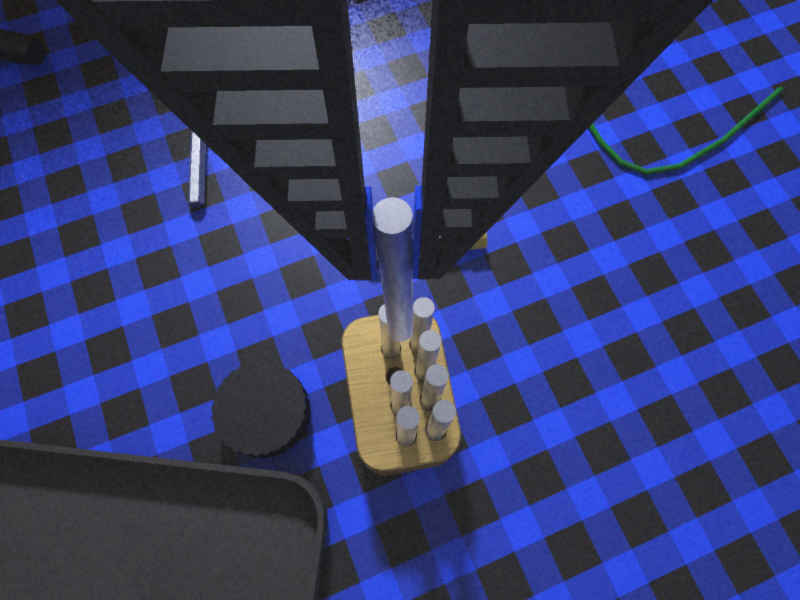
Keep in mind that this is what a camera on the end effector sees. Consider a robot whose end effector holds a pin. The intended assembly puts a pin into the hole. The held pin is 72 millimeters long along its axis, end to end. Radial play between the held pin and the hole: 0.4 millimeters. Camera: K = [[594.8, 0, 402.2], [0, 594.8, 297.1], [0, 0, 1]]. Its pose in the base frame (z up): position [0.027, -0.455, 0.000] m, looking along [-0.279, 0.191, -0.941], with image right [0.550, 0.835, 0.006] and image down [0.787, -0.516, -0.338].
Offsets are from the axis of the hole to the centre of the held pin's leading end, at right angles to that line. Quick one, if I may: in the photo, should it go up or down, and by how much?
Up, 1 mm
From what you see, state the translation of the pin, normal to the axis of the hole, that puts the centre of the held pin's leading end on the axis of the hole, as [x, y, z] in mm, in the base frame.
[-1.9, -0.8, 0.0]
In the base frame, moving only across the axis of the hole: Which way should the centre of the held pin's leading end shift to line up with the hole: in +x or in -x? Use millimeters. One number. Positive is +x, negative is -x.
-2
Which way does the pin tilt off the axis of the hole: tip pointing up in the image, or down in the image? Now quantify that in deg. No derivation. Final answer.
0°
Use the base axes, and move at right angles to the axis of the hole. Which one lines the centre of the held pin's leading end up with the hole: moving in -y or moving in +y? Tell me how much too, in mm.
1 mm -y
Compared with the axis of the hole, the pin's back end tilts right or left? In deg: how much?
1° left
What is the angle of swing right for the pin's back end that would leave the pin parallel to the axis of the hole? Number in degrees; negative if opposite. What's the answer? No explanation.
1
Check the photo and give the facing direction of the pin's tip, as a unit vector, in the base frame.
[0.01, 0.02, -1.00]
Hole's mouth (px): (395, 376)
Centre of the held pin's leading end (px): (400, 329)
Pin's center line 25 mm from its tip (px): (398, 301)
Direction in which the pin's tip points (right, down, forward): [0.02, 0.34, 0.94]
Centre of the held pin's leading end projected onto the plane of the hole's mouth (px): (400, 379)
